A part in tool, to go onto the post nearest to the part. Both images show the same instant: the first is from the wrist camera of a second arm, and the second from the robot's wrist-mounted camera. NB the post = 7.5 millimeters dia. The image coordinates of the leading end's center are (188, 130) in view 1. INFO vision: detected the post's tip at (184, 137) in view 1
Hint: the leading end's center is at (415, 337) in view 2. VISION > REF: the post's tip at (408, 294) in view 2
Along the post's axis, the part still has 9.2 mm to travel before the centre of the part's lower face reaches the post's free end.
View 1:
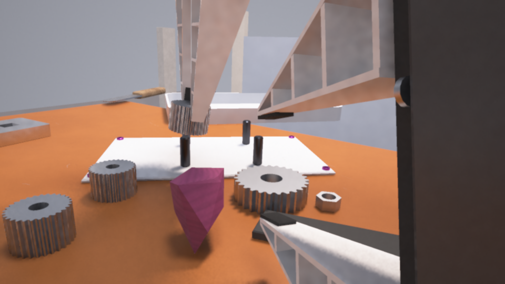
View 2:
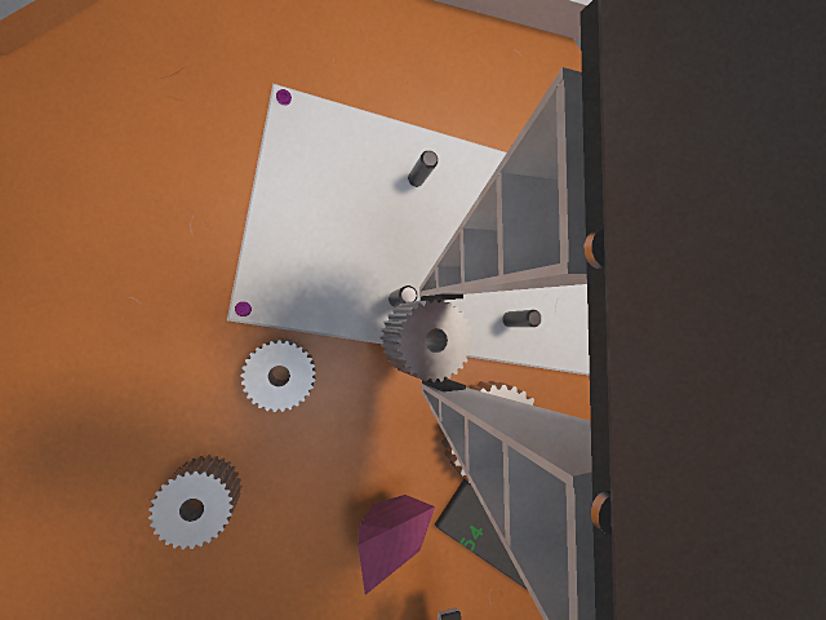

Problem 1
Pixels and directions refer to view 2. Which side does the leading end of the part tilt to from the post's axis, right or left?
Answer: left
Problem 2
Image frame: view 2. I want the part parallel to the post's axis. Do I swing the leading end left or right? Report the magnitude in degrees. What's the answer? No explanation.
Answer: 7° right
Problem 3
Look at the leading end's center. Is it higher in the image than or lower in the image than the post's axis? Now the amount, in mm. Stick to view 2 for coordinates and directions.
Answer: 16.0 mm lower
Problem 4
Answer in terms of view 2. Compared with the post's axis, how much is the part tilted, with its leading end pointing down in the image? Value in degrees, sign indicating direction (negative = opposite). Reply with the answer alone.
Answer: -2
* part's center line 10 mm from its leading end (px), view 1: (189, 115)
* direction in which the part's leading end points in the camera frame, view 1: [-0.17, 0.95, 0.26]
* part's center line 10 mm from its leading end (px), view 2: (426, 339)
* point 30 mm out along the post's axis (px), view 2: (432, 286)
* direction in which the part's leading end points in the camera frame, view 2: [-0.37, 0.01, 0.93]
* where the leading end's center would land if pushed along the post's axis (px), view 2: (409, 337)
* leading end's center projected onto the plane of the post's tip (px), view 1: (188, 143)
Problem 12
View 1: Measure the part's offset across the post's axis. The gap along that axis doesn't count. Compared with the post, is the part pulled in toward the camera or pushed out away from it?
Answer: Pulled in
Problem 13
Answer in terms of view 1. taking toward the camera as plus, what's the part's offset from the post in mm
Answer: +15.9 mm
